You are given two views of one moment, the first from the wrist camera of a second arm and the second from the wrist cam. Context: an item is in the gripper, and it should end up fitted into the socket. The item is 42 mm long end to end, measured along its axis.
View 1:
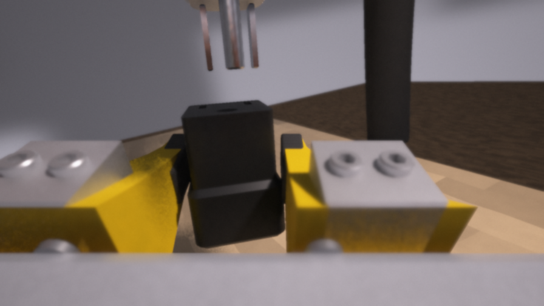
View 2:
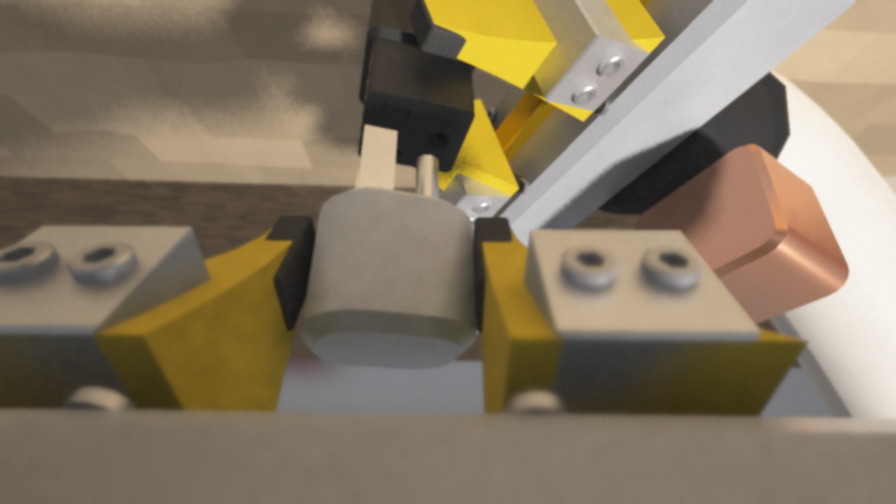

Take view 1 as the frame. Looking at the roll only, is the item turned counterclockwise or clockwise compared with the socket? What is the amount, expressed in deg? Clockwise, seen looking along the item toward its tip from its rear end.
1° clockwise

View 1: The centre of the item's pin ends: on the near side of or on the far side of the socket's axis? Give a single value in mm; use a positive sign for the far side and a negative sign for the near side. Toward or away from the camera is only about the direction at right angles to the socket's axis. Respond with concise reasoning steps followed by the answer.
View 1: tip at [234, 69], socket at [226, 107]
View 2: tip at [400, 155], socket at [413, 136]
Let g be the gap along the axis, d the offset away from view 1's camera, and s the offset to the right in view 1
s ≈ 3.2 mm
In view 1 it looks 9.8 mm out along the axis: 0.99 g + 0.13 d = 9.8
In view 2 it looks -2.6 mm across the axis (right is positive): -0.97 d + 0.23 s = -2.6
Solving: g = 9.4 mm, d = 3.4 mm
Answer: 3.4

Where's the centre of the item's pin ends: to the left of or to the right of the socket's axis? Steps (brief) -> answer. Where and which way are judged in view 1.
Tip at [234, 69], socket at [226, 107]
Gap along the axis ≈ 9.5 mm
Pushed straight in, it lands at [237, 104]
Its miss has a component of 11.7 px right
Scale that way ≈ 3.67 px/mm
Offset = 11.7 / 3.67 = 3.2 mm
Answer: Right
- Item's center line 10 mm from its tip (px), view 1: [230, 29]
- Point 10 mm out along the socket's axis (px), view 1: [221, 68]
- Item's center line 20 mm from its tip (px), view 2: [395, 236]
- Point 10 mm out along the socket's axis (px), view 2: [412, 170]
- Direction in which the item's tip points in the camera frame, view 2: [-0.01, -0.87, 0.49]
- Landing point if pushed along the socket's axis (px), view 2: [402, 122]

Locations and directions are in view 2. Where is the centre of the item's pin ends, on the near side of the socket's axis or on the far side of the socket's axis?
Near side
